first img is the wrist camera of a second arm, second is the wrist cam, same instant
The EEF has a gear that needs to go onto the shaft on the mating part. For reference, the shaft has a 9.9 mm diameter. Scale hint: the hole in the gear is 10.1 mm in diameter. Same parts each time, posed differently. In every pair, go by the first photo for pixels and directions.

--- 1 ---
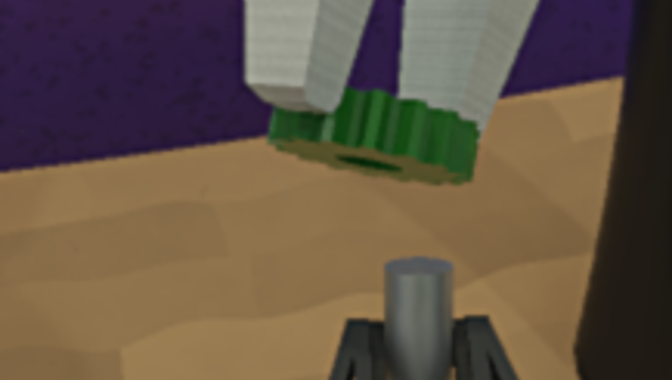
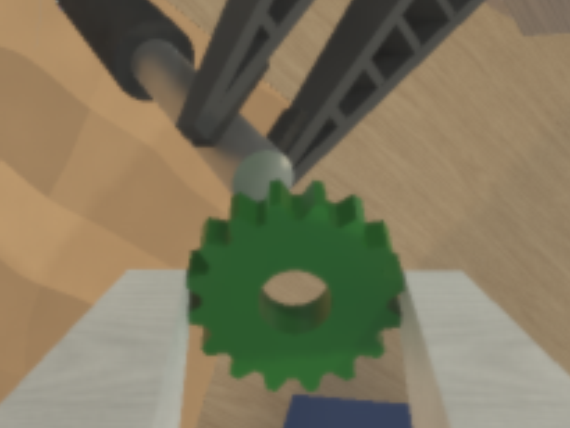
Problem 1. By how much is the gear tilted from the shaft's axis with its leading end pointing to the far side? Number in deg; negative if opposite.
-18.1
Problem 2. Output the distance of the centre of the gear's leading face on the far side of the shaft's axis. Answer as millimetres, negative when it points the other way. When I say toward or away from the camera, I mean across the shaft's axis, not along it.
5.2
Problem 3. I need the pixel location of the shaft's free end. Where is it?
(418, 265)
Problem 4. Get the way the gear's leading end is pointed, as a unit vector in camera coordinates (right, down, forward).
[-0.20, 0.93, -0.31]
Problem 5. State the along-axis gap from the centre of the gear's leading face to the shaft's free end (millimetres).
14.2

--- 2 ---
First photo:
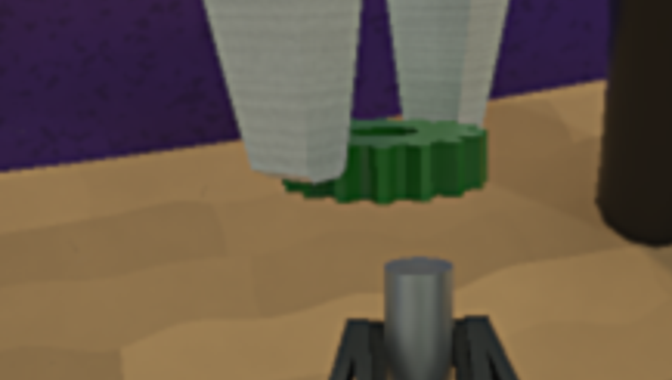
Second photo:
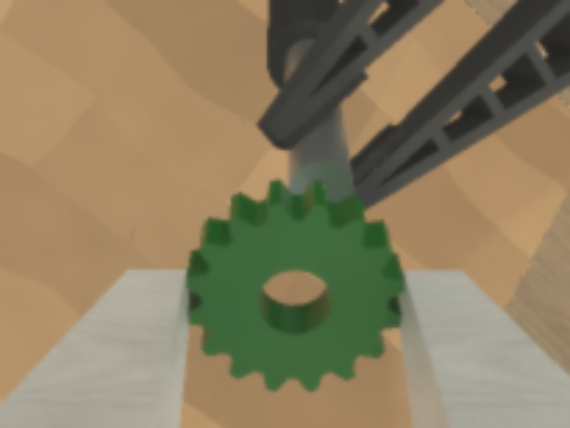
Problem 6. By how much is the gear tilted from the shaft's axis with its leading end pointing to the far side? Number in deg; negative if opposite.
0.0
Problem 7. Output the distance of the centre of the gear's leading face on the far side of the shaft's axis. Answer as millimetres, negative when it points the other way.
7.9
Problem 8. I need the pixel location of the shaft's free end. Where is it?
(418, 265)
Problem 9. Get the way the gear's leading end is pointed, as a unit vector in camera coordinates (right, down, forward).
[0.02, 1.00, -0.02]
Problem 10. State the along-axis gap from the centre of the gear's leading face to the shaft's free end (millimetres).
10.6

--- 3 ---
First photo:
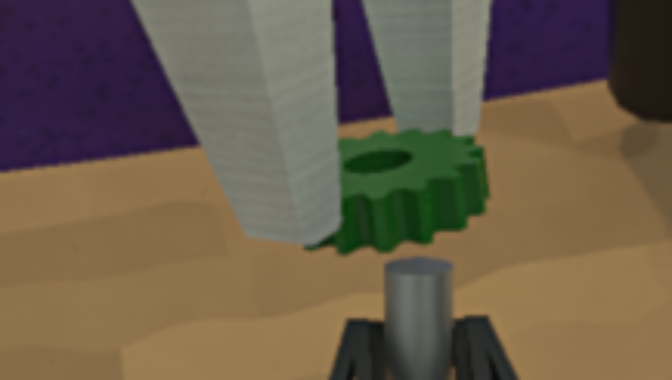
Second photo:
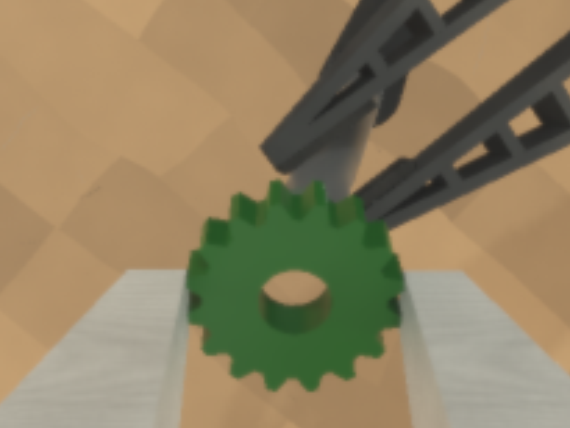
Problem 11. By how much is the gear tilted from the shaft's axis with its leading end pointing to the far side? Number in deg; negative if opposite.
8.8
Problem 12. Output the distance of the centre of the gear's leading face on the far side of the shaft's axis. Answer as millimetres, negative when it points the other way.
3.4
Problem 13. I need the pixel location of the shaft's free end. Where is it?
(418, 265)
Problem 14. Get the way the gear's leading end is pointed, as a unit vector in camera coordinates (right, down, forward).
[0.15, 0.98, 0.13]
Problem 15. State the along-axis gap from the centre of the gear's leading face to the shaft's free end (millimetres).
7.3

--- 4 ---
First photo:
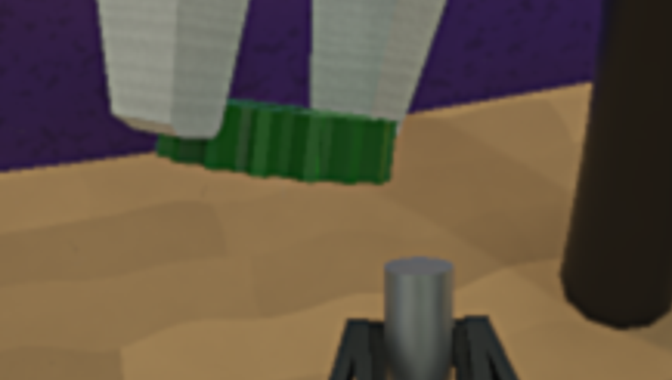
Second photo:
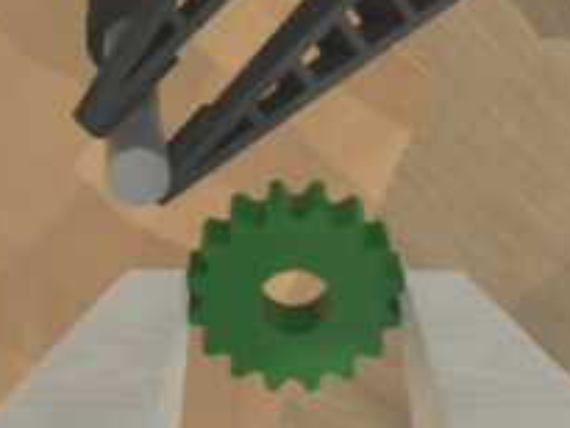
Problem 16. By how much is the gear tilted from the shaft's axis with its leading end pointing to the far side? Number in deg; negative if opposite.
-5.5
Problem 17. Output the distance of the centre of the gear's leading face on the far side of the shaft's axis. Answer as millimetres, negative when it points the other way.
-12.3
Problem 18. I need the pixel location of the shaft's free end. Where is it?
(418, 265)
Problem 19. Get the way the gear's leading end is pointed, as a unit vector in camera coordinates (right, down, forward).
[-0.11, 0.99, -0.11]
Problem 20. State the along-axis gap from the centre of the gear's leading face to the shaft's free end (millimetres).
16.9
